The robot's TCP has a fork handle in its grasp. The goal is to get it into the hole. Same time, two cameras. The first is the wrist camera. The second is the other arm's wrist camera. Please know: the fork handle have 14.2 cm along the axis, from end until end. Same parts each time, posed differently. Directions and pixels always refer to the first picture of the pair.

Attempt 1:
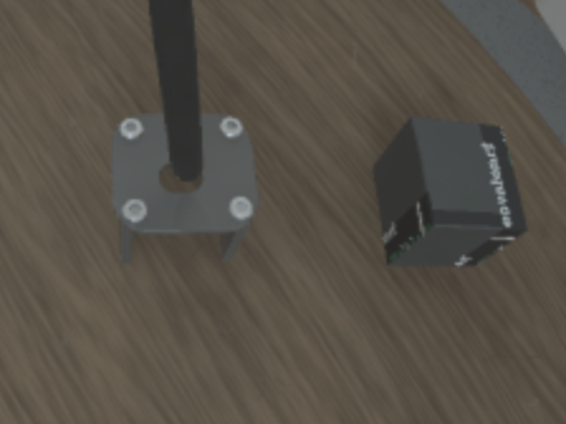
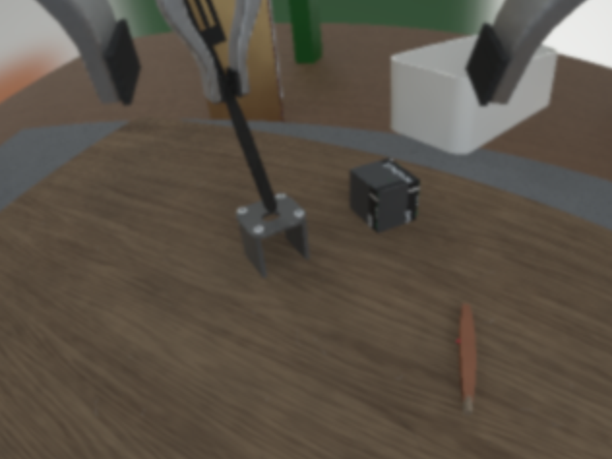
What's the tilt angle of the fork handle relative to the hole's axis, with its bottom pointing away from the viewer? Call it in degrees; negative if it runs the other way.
-5
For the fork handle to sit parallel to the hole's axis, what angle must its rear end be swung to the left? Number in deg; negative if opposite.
-10

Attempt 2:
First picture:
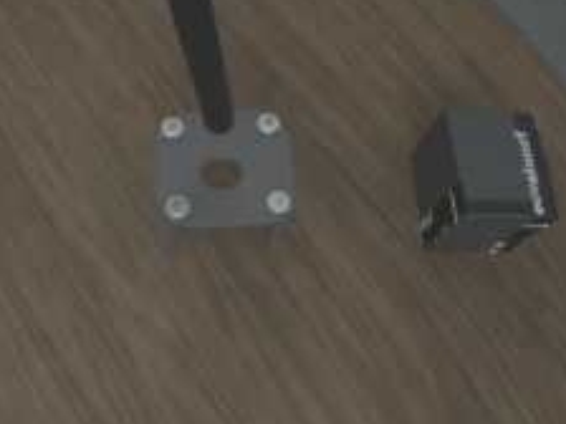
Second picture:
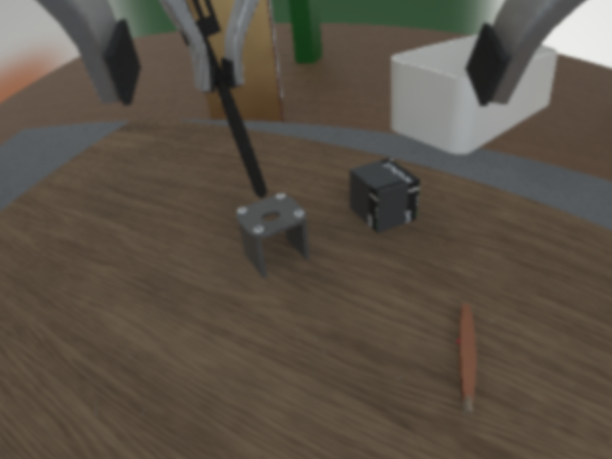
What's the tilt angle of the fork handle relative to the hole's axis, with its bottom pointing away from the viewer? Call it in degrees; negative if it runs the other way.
2
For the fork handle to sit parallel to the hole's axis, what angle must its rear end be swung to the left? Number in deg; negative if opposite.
-9
